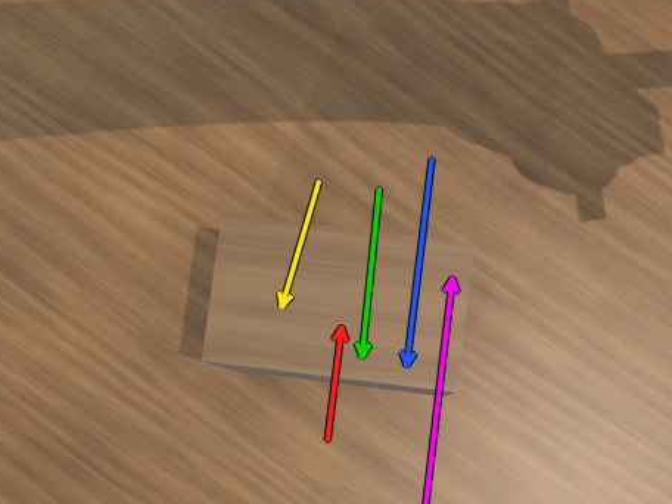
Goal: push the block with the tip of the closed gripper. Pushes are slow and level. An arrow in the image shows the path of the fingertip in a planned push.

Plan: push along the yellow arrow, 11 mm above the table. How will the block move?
It slides, and turns counterclockwise by about 45° (seen from above).
